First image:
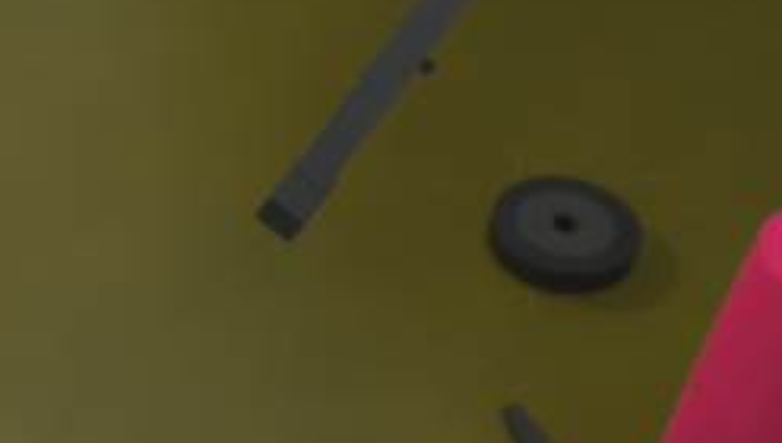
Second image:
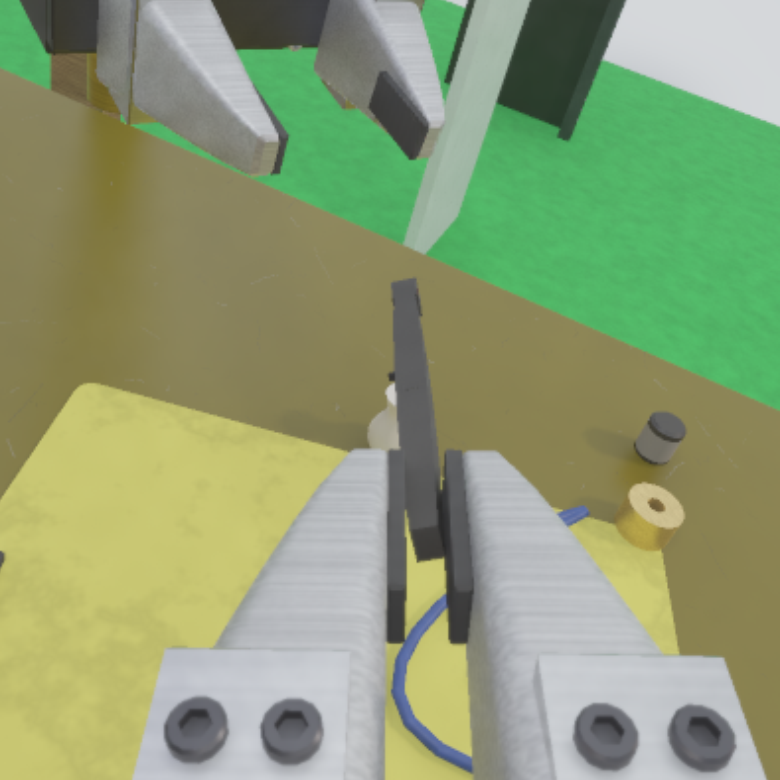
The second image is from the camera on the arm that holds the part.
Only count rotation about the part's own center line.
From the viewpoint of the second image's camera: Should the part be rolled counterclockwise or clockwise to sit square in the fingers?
Clockwise
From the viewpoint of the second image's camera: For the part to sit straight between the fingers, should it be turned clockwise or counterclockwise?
Clockwise
